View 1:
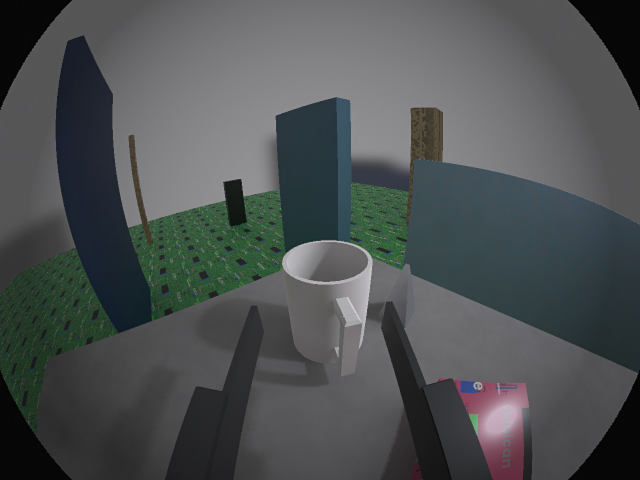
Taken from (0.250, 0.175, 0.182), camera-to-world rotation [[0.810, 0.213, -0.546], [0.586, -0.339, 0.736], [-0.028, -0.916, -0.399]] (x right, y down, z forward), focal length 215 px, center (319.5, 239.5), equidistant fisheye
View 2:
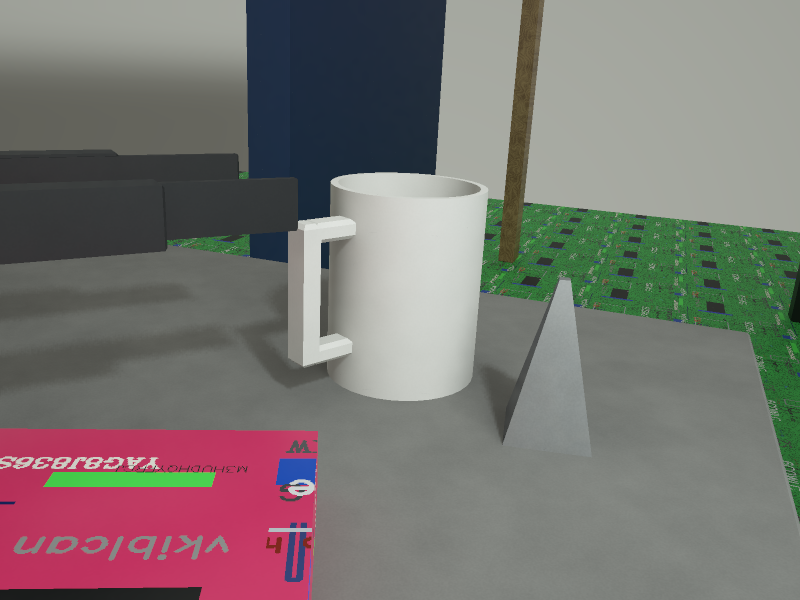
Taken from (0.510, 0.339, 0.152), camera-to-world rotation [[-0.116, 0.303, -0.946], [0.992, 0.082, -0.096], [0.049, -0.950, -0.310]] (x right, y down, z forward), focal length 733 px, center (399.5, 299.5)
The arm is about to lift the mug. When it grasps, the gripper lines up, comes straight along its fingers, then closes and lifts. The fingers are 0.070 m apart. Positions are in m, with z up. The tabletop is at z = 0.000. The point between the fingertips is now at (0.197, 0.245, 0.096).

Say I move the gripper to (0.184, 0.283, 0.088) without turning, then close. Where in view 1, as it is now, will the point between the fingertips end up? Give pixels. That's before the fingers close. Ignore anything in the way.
(337, 288)

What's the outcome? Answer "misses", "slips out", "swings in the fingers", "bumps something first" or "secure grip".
secure grip

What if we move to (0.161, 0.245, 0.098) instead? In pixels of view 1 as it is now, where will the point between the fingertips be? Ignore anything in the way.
(275, 293)

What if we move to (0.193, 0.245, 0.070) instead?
(317, 343)
